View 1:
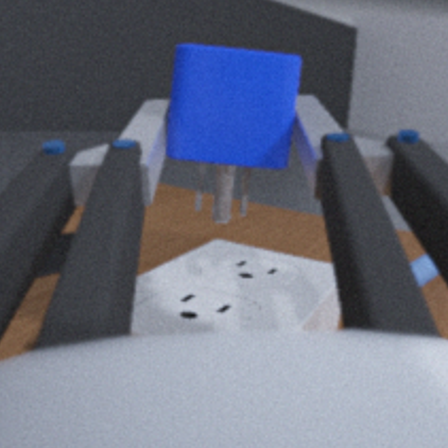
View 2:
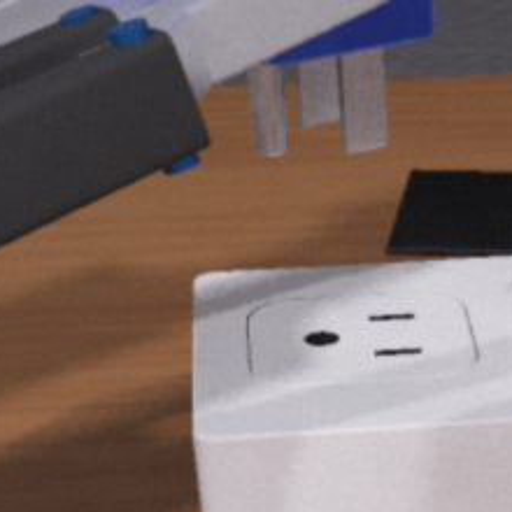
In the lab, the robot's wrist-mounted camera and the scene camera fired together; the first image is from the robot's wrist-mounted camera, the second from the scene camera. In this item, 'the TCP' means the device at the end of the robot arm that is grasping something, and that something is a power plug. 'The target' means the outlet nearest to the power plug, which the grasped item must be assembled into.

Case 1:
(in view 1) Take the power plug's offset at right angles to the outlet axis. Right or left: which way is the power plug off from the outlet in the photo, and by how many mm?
Right, 3.5 mm
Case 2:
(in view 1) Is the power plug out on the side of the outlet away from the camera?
No
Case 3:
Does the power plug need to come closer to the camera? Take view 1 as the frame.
No.
